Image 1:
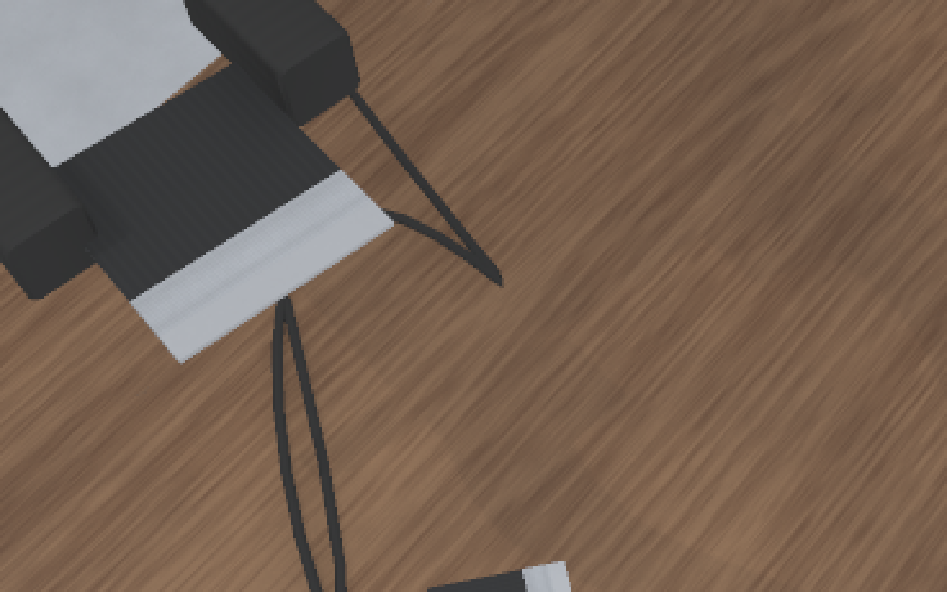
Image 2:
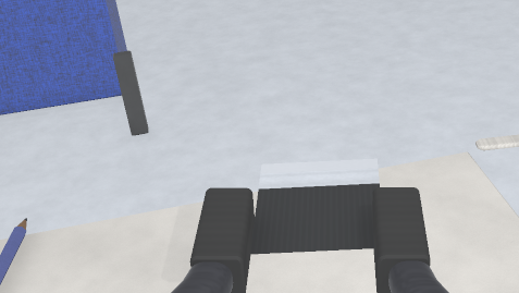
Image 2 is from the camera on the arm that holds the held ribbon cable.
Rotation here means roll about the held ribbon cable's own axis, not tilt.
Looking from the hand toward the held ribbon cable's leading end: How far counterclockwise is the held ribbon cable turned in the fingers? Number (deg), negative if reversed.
3
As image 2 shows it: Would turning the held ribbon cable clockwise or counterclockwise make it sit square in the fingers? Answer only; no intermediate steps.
clockwise
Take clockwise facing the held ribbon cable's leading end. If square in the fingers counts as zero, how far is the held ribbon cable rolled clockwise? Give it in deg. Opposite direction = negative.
3
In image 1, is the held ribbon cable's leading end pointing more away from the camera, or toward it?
toward
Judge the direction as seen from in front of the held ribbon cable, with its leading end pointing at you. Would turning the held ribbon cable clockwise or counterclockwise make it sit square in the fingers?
counterclockwise
